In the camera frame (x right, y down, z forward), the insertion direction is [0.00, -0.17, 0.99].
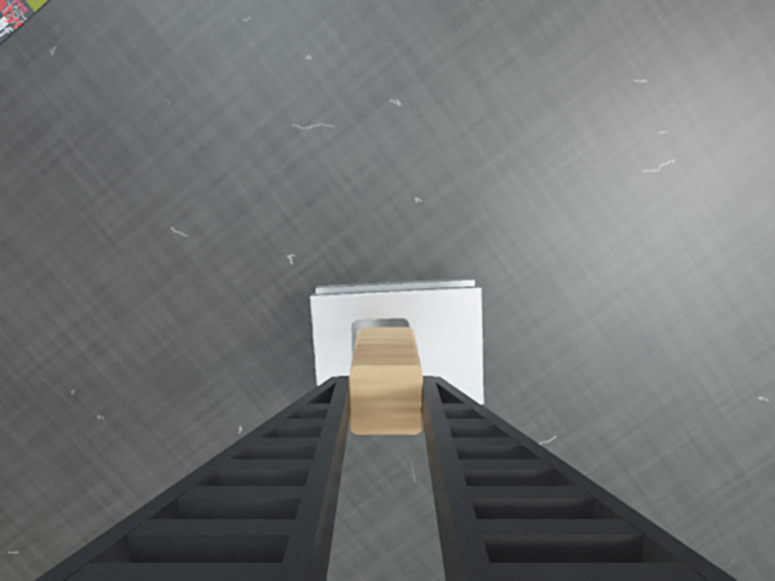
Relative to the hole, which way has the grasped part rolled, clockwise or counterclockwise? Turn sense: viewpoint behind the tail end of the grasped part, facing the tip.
clockwise
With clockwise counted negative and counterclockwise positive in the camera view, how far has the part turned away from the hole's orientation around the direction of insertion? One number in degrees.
-3°
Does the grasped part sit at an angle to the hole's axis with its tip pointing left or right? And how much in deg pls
0 deg
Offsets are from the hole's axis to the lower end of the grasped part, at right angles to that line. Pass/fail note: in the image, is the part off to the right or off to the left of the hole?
Off to the right
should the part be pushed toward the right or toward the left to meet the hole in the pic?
toward the left
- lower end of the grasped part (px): (385,355)
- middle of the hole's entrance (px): (381,347)
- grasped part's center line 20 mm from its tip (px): (385,377)
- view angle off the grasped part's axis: 18 deg
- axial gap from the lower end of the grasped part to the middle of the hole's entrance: 7.0 mm
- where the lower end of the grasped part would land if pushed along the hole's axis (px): (385,348)
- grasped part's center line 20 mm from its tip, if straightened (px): (385,377)
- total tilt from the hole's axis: 0 deg
